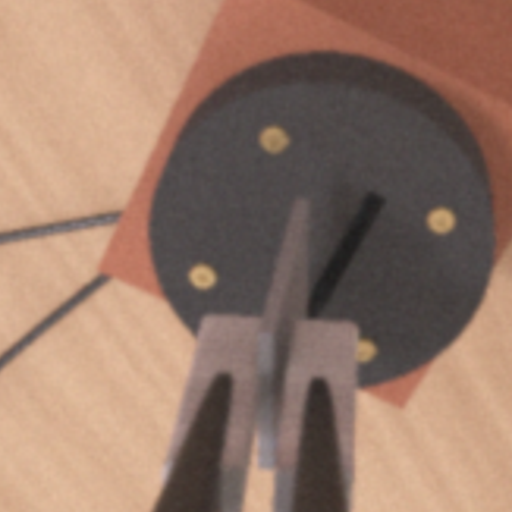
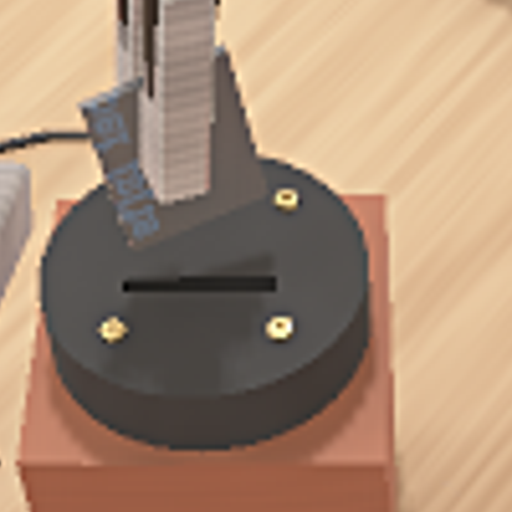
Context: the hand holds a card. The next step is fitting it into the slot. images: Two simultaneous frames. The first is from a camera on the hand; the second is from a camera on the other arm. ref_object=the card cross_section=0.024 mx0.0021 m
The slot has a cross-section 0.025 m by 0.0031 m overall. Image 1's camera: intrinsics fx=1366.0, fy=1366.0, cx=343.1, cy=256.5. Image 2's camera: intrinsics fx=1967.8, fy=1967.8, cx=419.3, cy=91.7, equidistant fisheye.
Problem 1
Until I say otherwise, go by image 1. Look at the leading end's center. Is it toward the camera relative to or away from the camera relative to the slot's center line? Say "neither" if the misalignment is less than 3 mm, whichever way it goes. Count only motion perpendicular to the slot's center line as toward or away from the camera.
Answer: neither
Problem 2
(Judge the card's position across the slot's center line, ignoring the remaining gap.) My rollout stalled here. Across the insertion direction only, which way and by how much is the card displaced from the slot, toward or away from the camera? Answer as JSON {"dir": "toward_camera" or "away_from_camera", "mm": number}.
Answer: {"dir": "toward_camera", "mm": 2.2}
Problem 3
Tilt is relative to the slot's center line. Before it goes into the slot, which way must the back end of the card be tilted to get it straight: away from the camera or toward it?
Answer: The back end must be tilted 7.2° toward the camera.
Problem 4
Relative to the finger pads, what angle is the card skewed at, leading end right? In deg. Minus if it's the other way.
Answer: 5.2
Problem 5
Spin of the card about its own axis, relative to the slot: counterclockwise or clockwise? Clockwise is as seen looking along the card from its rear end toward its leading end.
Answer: counterclockwise
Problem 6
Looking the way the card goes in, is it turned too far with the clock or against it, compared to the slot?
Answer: Against it
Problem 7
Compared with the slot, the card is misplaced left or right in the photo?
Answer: Left
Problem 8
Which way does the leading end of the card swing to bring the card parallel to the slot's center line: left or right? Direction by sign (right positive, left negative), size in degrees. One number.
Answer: -2.0
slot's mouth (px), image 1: (341, 257)
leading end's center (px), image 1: (301, 265)
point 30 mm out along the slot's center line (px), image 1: (326, 361)
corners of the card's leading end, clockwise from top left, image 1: (295, 197), (309, 199), (306, 328), (293, 327)
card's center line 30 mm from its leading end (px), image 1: (268, 395)
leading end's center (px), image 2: (199, 220)
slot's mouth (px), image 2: (199, 284)
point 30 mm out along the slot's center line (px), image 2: (181, 152)
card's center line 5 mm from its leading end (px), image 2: (192, 199)
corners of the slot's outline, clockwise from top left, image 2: (124, 278), (276, 276), (276, 290), (122, 292)
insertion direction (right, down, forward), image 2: [0.01, 0.73, 0.68]
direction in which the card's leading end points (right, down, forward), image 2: [0.14, 0.72, 0.68]
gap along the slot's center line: 8.5 mm
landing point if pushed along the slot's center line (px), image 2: (204, 255)
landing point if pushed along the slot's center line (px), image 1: (306, 239)
